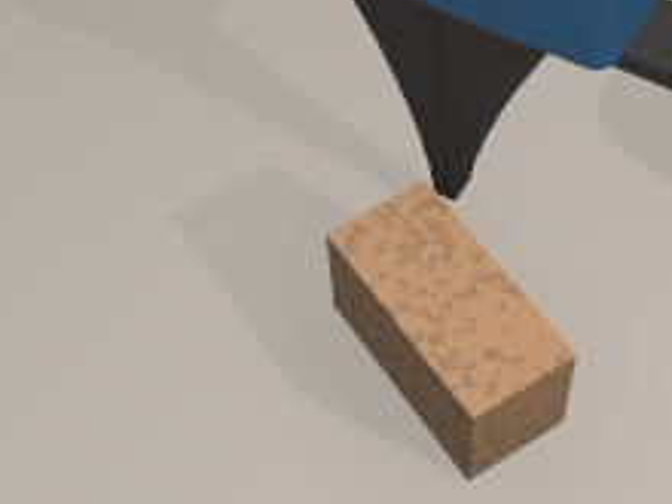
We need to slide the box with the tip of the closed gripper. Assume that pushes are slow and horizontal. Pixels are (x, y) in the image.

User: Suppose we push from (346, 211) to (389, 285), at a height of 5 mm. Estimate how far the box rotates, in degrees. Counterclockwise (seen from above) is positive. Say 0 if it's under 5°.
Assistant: 0
